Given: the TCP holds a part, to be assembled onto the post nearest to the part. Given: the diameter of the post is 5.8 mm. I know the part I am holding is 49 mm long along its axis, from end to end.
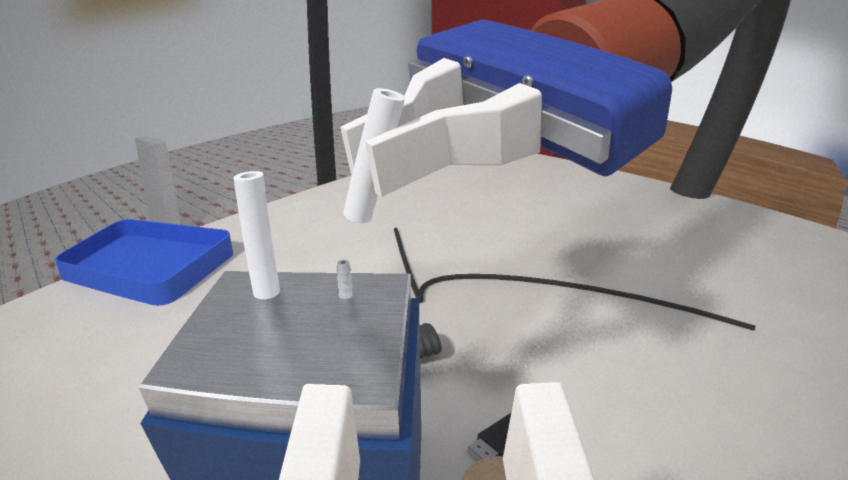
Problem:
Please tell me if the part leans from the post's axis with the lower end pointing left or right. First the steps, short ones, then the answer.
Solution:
Lower end at (357, 215)
30 mm back along its center line: (375, 144)
If it were straight, that would be at (353, 138)
The difference has a component of 21.9 px right
At about 2.81 px/mm, that's 21.9 / 2.81 = 7.8 mm
Its back end leans asin(7.8 / 30) = 15° that way, so its lower end points left
So: Left

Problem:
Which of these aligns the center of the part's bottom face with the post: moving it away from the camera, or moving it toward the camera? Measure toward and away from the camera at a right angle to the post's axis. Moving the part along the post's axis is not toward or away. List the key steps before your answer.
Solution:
Lower end at (357, 215), post at (343, 262)
Gap along the axis ≈ 15.1 mm
Pushed straight on, it lands at (360, 251)
Its miss has a component of 9.5 px away from the camera
Scale that way ≈ 1.15 px/mm
Offset = 9.5 / 1.15 = 8.3 mm
So: Toward

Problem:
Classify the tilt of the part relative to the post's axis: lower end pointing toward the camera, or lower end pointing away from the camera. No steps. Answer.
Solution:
Away

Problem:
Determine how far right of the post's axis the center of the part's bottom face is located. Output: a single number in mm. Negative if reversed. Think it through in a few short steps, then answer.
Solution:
Lower end at (357, 215), post at (343, 262)
Gap along the axis ≈ 15.1 mm
Pushed straight on, it lands at (360, 251)
Its miss has a component of 17.8 px right
Scale that way ≈ 2.59 px/mm
Offset = 17.8 / 2.59 = 6.9 mm
So: 6.9
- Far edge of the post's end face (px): (342, 259)
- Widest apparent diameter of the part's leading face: 29 px
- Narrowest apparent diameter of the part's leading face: 15 px
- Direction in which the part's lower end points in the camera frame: [-0.28, 0.81, 0.52]
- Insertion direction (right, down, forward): [0.01, 0.91, 0.41]
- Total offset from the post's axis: 10.8 mm
